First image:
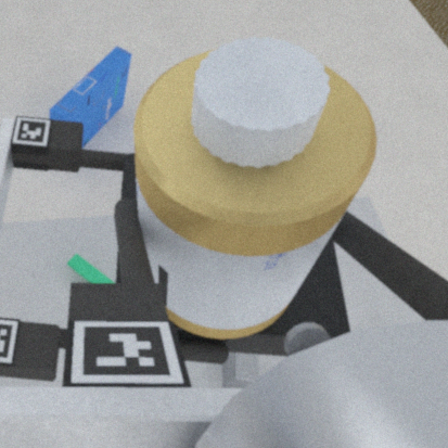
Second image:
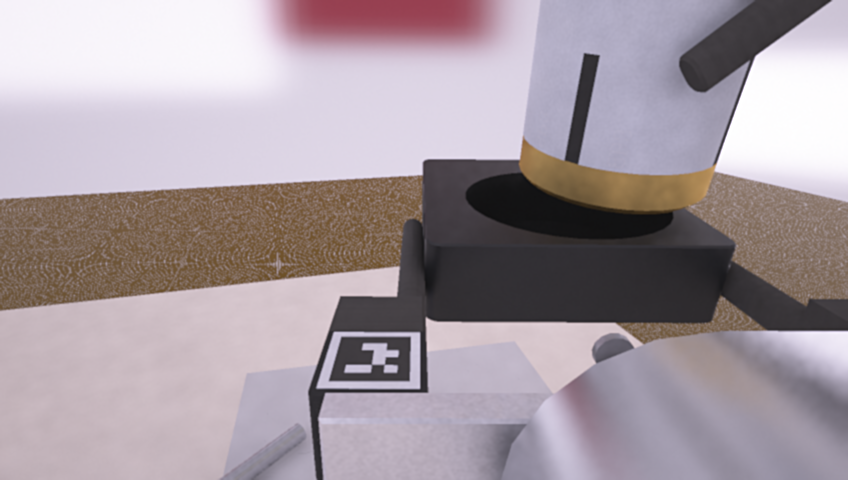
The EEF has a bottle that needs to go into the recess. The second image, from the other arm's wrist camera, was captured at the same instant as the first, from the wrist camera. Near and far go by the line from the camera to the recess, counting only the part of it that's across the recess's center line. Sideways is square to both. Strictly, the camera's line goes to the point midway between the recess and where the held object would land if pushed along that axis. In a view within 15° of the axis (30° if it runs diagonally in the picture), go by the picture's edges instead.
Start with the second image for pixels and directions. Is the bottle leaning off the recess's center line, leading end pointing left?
Yes
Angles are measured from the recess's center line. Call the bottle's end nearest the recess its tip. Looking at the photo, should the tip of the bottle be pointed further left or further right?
It should be pointed further right.
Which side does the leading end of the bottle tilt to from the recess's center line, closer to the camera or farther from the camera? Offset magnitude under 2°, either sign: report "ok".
Farther
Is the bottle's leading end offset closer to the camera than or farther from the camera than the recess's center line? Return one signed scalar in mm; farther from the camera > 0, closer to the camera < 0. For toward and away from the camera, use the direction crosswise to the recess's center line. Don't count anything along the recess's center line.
6.1
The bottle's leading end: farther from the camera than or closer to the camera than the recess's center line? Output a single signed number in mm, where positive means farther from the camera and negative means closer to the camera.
6.1
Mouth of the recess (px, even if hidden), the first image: [207, 245]
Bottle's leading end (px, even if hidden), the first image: [216, 267]
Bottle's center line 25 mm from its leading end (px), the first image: [224, 234]
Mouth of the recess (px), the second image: [563, 199]
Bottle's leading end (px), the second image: [606, 177]
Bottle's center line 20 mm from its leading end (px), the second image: [622, 112]
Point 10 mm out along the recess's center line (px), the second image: [568, 168]
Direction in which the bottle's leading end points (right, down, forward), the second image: [-0.02, 0.86, 0.50]
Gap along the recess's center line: 6.8 mm
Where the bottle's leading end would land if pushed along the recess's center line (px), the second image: [603, 197]
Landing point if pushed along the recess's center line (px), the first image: [212, 275]
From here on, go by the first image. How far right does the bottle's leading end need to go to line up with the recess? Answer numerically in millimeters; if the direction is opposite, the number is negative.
-6.4
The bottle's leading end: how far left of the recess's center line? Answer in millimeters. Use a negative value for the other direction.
-6.4
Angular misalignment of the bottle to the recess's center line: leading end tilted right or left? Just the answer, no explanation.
Right
